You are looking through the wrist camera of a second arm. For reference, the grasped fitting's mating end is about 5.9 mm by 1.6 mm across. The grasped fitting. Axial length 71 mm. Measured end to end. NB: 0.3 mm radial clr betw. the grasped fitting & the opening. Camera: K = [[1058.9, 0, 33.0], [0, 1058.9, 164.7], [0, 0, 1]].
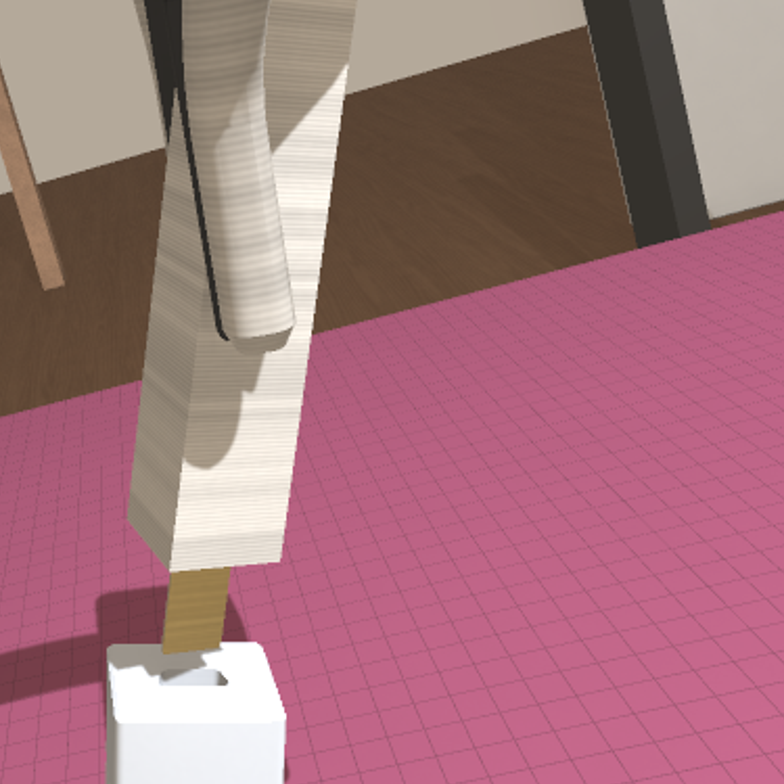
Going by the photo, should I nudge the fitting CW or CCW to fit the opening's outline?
Nudge it 17.5° CW.
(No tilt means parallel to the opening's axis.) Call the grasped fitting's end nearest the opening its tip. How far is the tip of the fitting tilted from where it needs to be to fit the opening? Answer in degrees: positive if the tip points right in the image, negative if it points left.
-5.2°
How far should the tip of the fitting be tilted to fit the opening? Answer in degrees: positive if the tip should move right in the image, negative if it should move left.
+5.2°
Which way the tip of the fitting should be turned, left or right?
It should be turned to the right.
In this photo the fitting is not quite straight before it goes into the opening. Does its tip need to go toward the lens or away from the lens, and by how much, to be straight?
Away from the lens, 3.0°
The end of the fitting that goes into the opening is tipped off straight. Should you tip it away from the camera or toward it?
away
